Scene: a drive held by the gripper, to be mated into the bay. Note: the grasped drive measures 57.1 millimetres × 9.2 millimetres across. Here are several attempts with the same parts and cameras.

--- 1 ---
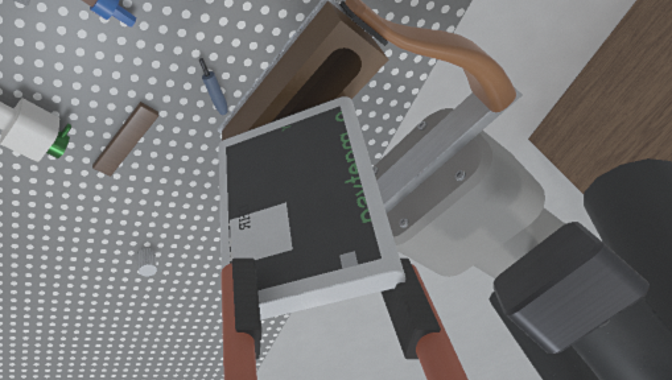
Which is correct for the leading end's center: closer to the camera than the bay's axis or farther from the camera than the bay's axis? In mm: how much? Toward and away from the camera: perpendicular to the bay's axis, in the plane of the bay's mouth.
farther, 2.5 mm
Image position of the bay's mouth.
(300, 113)
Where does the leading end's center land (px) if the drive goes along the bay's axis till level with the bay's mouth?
(282, 123)
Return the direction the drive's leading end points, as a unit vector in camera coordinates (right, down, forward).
[0.00, -0.75, 0.66]

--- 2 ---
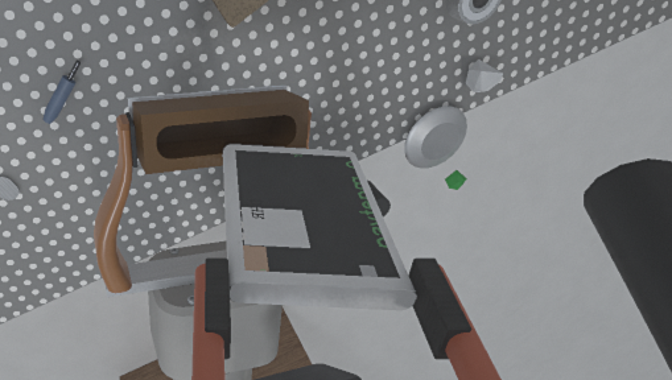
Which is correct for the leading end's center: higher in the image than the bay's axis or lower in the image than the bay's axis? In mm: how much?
lower, 8.0 mm
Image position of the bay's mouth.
(228, 136)
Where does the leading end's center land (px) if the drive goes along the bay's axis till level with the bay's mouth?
(281, 150)
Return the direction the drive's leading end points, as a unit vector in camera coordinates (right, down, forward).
[0.00, -0.60, 0.80]

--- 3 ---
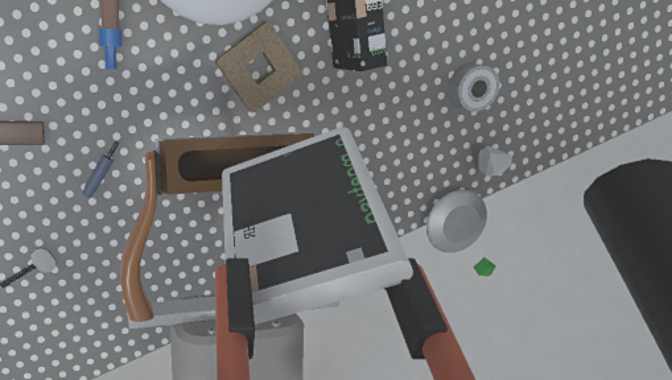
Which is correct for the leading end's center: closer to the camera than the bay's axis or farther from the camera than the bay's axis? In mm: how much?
farther, 11.1 mm
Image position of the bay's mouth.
(242, 163)
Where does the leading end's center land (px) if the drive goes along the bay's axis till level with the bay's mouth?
(265, 156)
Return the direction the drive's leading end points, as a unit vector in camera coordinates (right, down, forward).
[0.00, -0.60, 0.80]
